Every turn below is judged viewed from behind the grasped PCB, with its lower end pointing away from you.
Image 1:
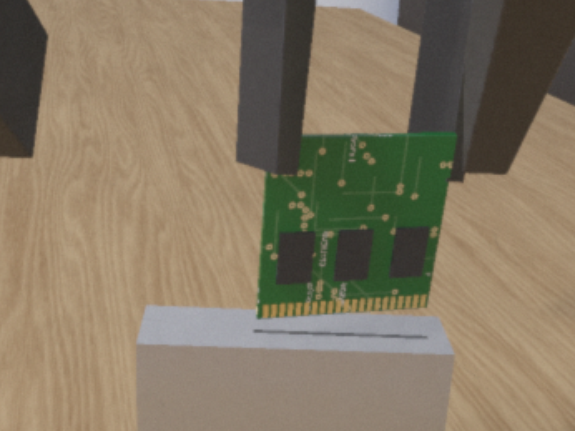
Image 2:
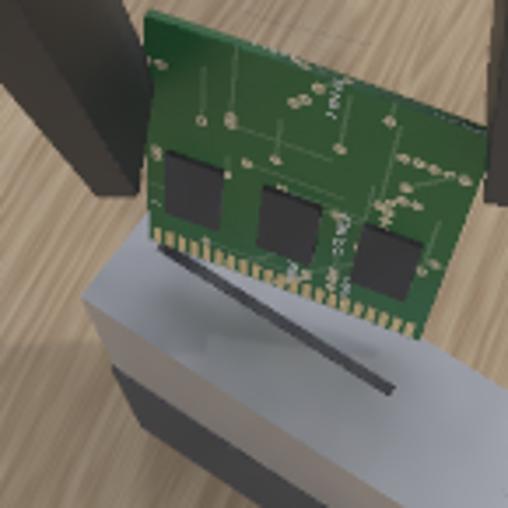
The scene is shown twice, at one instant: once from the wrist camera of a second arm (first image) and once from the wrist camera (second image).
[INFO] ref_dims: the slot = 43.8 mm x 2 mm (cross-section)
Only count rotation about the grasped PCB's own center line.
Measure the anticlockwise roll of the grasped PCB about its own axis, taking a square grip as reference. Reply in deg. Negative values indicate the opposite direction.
-16
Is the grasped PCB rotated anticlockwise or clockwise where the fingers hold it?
clockwise
